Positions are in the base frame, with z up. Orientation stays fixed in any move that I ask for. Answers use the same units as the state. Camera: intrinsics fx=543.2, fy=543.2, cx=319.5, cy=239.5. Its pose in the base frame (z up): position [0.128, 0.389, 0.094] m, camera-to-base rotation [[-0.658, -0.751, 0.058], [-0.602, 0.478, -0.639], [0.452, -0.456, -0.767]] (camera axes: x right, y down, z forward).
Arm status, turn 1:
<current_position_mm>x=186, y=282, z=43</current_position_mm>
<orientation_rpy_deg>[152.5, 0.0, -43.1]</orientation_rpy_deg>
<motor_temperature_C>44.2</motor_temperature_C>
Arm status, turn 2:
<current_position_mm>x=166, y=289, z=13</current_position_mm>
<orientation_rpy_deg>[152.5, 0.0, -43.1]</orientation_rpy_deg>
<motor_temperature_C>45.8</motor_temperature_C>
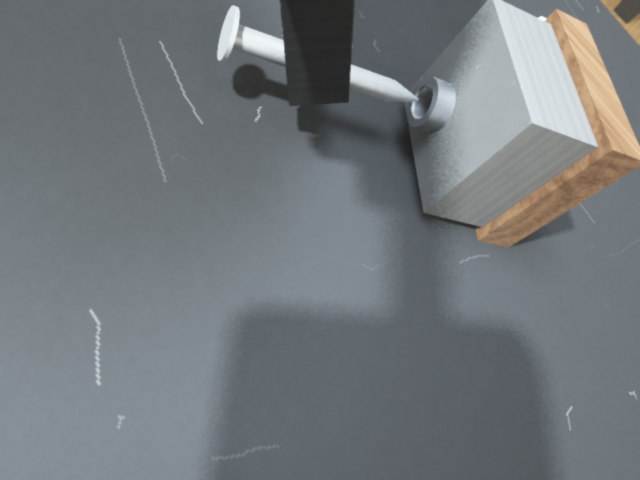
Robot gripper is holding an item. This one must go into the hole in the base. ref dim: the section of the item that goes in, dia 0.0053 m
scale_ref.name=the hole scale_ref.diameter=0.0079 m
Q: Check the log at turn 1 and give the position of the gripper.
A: x=186, y=282, z=43
